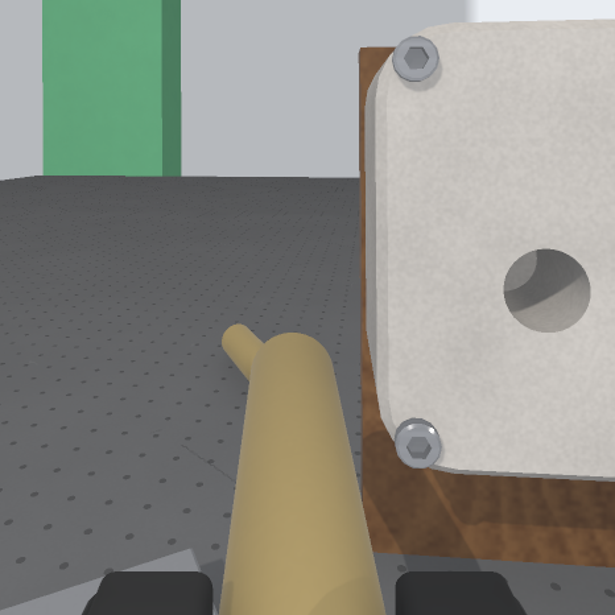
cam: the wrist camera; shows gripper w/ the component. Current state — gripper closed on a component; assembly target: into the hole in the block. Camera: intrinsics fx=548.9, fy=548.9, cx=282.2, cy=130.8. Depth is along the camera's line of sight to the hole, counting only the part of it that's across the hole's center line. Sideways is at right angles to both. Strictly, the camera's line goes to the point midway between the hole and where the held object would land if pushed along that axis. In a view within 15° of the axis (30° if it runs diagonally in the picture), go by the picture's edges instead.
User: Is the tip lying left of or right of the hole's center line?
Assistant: left
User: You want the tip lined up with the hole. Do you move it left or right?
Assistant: right
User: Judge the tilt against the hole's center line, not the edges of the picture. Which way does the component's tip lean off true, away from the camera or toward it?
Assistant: Toward
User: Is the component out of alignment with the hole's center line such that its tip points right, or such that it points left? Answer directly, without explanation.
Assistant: left
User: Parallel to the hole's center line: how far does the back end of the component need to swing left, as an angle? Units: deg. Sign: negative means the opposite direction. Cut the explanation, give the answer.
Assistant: 5
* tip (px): (292, 373)
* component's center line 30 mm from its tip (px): (298, 530)
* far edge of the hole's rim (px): (564, 329)
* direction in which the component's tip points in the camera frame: [0.00, 0.00, 1.00]
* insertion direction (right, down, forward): [0.09, 0.00, 1.00]
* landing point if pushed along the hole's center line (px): (294, 361)
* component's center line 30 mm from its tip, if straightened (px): (266, 528)
